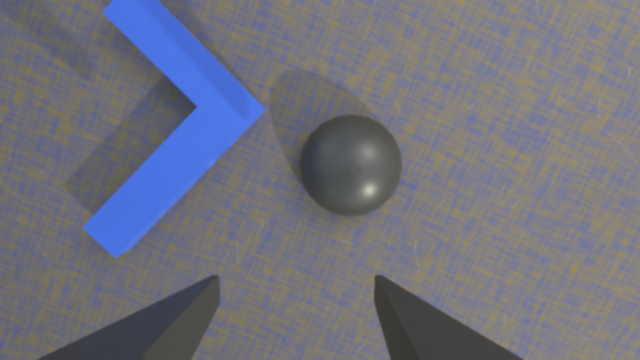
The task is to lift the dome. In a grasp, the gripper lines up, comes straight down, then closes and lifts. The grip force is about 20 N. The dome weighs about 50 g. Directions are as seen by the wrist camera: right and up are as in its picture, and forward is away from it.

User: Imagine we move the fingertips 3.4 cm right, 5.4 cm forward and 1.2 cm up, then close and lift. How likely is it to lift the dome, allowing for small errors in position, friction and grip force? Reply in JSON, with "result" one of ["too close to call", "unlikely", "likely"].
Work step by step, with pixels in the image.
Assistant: Open fingertips: (298, 242) and (413, 241)
Their height above the table: 1.9 cm
Way in: clear.
Between the pads: nothing. They close 1.2 cm to the side of it.
Answer: {"result": "unlikely"}

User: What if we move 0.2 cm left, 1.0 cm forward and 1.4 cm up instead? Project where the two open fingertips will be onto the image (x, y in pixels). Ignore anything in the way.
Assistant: (221, 253) and (366, 253)

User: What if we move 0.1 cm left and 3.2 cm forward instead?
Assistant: (235, 270) and (363, 270)

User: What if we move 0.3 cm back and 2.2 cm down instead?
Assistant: (217, 339) and (375, 338)

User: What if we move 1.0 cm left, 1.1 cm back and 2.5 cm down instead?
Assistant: (189, 354) and (355, 354)

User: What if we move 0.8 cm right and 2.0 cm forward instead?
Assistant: (245, 276) and (382, 276)

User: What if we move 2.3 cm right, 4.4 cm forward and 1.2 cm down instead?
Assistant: (279, 284) and (399, 284)

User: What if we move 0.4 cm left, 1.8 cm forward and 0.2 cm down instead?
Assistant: (223, 281) and (361, 281)
